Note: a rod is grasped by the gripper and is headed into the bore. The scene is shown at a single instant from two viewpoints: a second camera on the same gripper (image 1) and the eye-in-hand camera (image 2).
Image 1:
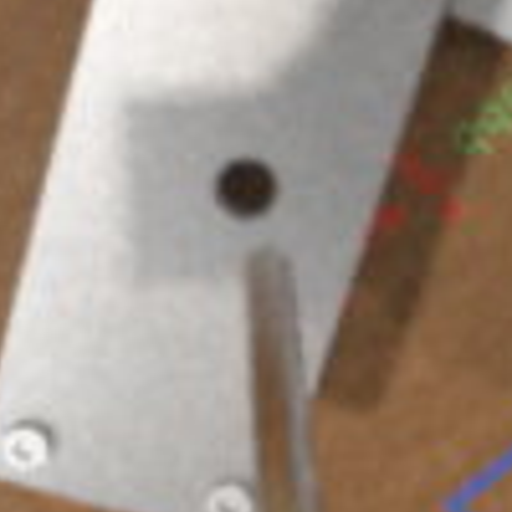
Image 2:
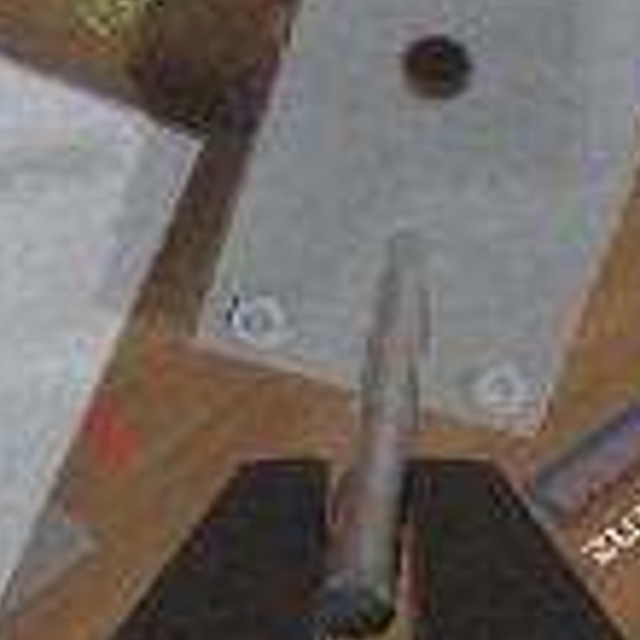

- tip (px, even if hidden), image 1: (266, 266)
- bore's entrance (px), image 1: (246, 189)
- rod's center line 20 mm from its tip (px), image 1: (277, 385)
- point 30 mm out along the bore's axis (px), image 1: (235, 273)
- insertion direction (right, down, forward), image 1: [0.02, -0.44, 0.90]
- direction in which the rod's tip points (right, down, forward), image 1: [-0.04, -0.59, 0.81]
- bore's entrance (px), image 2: (436, 70)
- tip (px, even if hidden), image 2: (410, 255)
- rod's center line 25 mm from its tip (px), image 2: (394, 357)
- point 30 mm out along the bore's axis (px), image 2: (445, 210)
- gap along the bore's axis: 34.3 mm
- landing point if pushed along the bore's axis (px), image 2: (404, 90)
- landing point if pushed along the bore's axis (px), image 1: (273, 171)

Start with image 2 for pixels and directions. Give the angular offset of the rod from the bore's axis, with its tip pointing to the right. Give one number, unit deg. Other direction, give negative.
3

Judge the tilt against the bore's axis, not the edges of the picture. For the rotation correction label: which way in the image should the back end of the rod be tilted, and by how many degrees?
Right, 3°

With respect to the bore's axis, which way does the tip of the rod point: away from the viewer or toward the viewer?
away

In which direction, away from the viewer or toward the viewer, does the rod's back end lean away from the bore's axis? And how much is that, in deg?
toward, 10 deg

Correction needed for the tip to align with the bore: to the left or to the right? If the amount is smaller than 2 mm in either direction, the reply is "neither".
right

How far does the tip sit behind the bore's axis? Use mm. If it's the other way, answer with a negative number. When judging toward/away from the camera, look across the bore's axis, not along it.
1.8

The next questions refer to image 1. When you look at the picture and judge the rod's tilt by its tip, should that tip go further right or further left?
The tip should go further right.

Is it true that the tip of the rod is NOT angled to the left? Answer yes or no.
no
